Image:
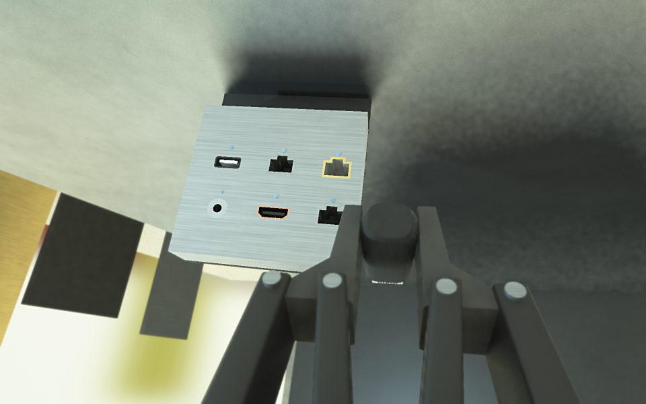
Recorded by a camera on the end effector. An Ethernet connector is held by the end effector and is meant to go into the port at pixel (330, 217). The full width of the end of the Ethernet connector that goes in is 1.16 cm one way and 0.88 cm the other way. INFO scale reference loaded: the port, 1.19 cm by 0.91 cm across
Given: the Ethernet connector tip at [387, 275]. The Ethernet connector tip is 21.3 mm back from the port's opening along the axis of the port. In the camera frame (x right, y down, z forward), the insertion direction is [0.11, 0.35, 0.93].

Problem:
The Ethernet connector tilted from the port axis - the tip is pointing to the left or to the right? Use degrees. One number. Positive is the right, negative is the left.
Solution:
+0.9
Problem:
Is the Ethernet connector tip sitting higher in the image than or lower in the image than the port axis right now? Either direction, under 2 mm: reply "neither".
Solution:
Lower
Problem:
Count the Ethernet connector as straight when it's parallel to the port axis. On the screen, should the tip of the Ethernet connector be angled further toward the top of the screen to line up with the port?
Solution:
Yes
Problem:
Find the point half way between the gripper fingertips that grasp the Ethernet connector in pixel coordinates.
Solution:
[388, 228]
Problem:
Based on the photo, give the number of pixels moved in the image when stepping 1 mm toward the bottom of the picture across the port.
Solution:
2.0
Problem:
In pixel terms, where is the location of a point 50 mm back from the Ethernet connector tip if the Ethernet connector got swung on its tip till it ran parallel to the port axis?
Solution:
[392, 241]
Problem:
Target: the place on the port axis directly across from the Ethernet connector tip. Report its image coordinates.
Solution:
[325, 201]
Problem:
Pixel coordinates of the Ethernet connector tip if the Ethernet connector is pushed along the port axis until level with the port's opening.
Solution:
[386, 284]
